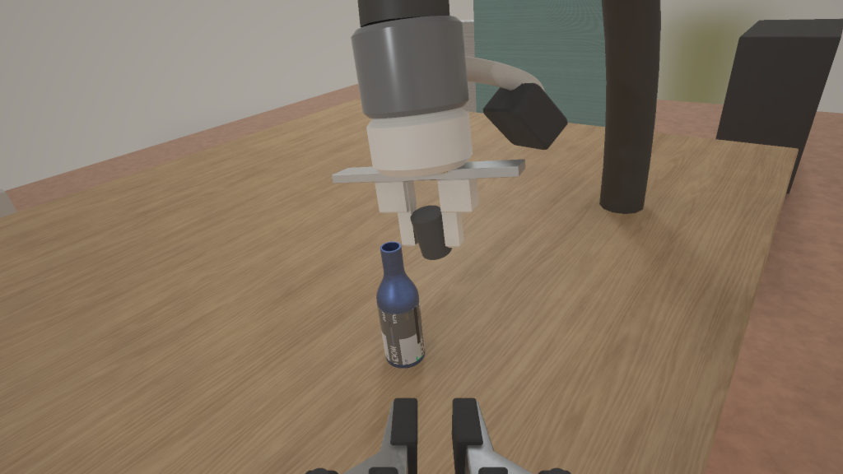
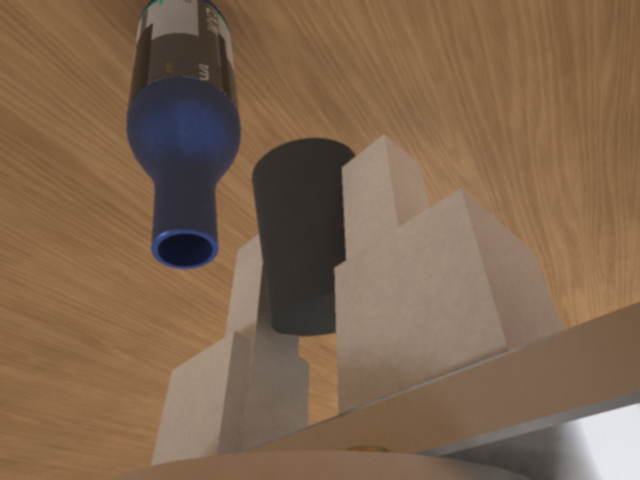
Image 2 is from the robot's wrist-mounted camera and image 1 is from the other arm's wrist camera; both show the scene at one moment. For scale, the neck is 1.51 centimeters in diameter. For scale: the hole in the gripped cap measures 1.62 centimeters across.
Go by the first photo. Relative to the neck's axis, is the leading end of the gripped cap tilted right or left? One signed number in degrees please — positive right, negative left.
10.4

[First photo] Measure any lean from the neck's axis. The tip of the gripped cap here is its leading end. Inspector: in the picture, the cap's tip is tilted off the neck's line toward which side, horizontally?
Right

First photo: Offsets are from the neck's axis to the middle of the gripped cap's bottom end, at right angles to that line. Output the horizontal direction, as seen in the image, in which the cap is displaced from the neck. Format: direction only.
right

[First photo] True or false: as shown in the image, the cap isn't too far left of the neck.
True

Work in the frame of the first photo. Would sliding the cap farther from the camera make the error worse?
No

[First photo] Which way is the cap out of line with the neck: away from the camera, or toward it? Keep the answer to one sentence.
It is out of line toward the camera.
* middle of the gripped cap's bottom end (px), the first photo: [437, 250]
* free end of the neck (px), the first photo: [390, 246]
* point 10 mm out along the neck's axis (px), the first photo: [388, 234]
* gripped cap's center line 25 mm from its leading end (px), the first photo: [427, 219]
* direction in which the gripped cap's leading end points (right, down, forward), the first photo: [0.26, 0.80, 0.54]
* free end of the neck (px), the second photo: [185, 250]
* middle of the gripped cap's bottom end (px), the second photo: [305, 172]
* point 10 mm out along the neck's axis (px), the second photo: [185, 286]
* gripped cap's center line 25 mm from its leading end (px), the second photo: [329, 292]
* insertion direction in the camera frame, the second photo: [-0.18, -0.77, 0.62]
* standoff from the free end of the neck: 4 mm
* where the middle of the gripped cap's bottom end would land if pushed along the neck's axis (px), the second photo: [301, 157]
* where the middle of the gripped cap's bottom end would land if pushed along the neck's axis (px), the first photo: [437, 256]
